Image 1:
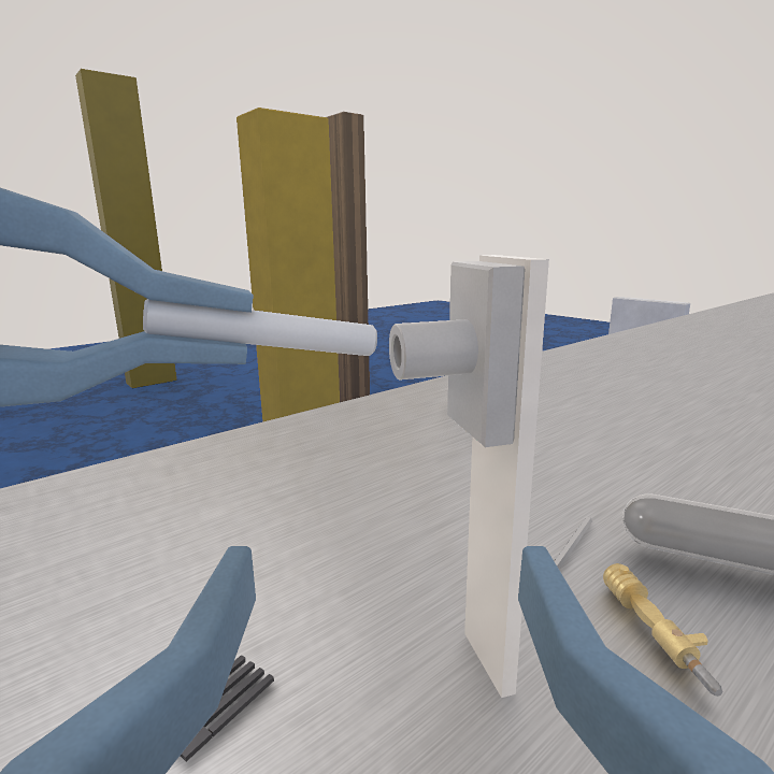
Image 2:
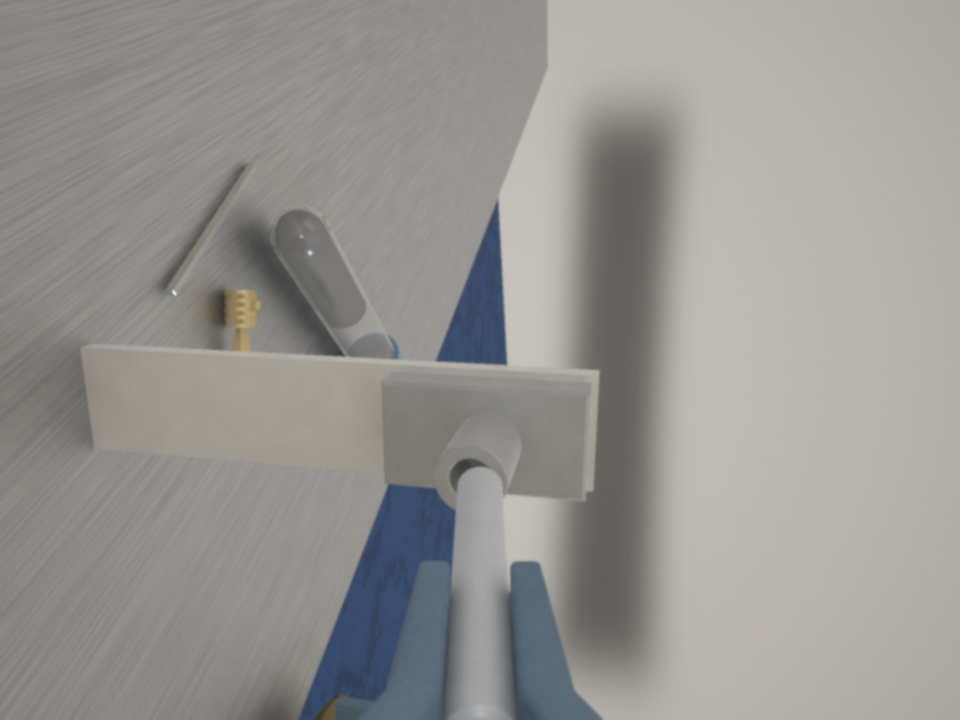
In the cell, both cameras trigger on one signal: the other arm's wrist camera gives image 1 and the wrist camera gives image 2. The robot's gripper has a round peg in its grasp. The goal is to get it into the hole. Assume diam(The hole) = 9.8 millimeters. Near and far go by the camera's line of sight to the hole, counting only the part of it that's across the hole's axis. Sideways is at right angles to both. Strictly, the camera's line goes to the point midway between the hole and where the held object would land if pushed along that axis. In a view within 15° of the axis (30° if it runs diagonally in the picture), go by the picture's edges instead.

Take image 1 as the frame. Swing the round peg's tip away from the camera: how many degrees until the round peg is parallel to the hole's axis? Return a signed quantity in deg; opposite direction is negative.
-6.9

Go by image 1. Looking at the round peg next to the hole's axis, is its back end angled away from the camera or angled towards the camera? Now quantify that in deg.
6.9° towards

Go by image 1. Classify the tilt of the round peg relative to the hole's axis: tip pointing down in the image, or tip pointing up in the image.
down

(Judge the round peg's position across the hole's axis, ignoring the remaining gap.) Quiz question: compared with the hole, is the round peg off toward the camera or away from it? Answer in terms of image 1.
Away from it

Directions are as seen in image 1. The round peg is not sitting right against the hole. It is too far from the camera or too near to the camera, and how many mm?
Too far from the camera, by 1.4 mm.
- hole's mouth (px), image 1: (396, 352)
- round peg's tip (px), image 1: (373, 340)
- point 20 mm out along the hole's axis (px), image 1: (331, 356)
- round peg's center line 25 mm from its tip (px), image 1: (291, 331)
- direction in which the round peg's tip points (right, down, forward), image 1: [0.92, 0.07, 0.38]
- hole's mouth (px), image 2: (470, 480)
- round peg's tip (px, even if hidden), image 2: (480, 484)
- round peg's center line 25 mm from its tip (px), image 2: (480, 554)
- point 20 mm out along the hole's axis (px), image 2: (449, 522)
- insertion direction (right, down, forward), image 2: [0.19, -0.23, 0.96]
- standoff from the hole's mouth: 6.7 mm
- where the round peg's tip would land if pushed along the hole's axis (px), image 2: (485, 472)
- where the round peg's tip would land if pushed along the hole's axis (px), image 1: (394, 339)
